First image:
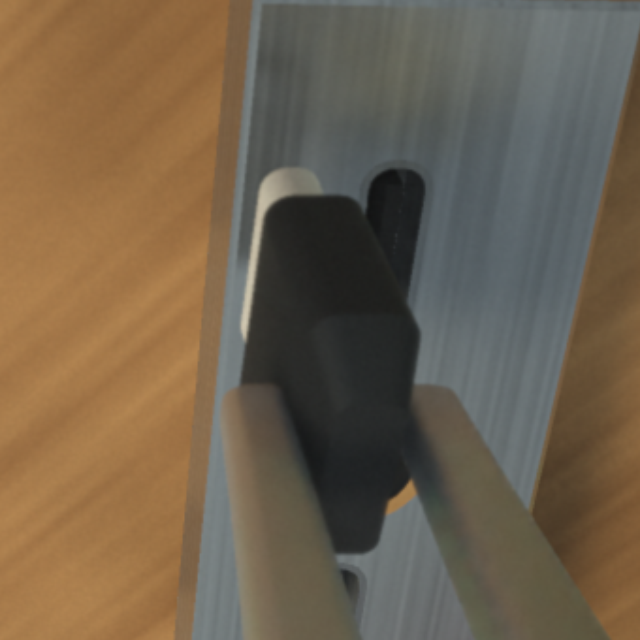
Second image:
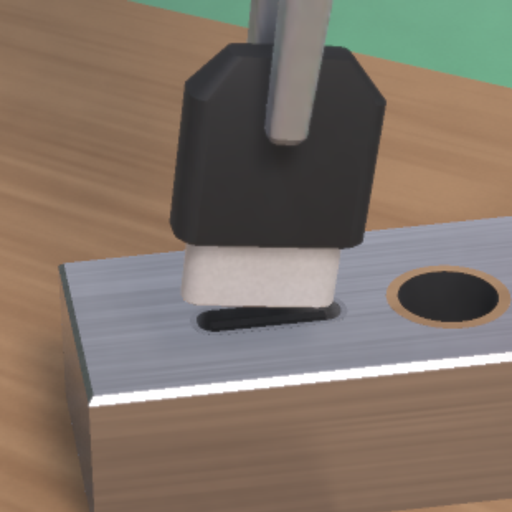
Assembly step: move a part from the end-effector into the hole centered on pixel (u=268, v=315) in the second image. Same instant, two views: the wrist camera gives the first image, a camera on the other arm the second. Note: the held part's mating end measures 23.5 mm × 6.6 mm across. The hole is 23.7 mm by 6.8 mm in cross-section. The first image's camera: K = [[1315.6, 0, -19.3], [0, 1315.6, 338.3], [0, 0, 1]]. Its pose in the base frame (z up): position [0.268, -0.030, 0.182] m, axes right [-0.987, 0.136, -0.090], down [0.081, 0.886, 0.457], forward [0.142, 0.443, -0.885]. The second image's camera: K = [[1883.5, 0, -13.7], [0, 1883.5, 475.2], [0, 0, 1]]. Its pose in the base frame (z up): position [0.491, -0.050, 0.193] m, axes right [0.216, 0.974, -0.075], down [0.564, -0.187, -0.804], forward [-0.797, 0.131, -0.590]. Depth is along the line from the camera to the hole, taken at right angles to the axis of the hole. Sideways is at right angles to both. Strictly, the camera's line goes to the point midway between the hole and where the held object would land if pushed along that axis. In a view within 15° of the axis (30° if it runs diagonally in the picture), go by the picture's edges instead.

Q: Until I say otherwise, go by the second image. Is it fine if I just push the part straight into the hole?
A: Not yet. Swing the part's back end 7 degrees left and 7 degrees towards the camera, pivoting on its tip. Move the part 2 mm right and 16 mm away from the camera. Then slide it straight in.
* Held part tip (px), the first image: (278, 258)
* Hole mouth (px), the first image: (386, 258)
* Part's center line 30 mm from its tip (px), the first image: (336, 422)
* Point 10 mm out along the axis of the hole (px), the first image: (401, 292)
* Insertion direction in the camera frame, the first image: [0.09, -0.46, 0.89]
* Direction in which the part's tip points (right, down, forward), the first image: [0.00, -0.58, 0.82]
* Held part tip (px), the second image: (256, 298)
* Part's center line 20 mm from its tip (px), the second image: (273, 175)
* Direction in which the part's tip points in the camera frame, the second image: [-0.05, 0.86, 0.51]
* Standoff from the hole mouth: 13 mm
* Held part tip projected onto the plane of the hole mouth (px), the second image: (255, 368)
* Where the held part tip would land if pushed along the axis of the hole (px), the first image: (266, 216)
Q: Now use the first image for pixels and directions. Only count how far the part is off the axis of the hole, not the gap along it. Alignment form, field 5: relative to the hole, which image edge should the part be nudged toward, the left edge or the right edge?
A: Right edge
